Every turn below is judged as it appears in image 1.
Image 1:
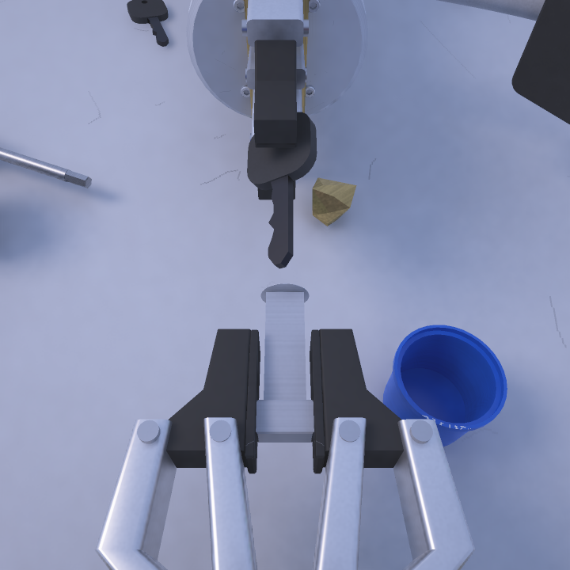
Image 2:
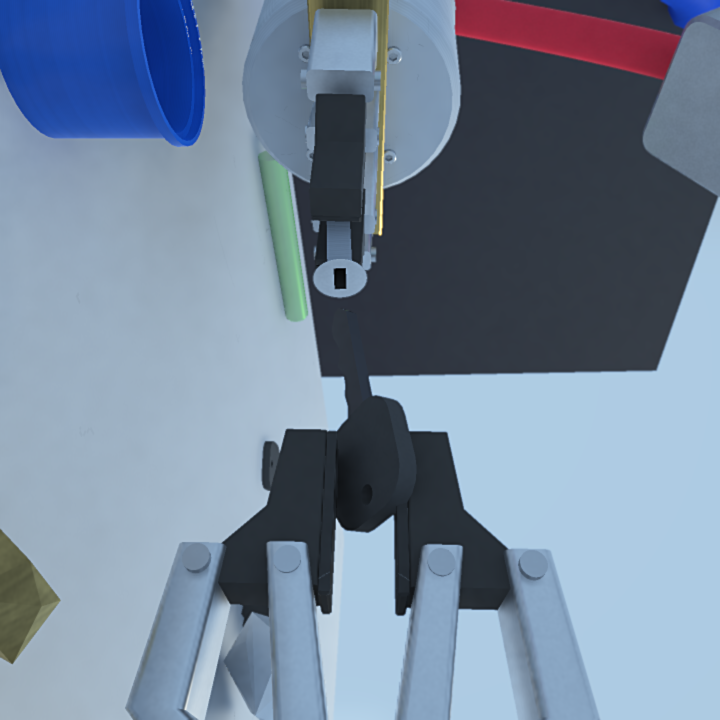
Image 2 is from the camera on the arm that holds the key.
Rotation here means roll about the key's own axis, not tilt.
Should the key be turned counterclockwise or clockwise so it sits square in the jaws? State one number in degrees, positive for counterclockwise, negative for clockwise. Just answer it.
-31

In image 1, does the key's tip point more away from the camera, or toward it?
toward

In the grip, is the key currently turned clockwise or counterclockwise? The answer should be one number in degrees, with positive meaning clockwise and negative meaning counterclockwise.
-31
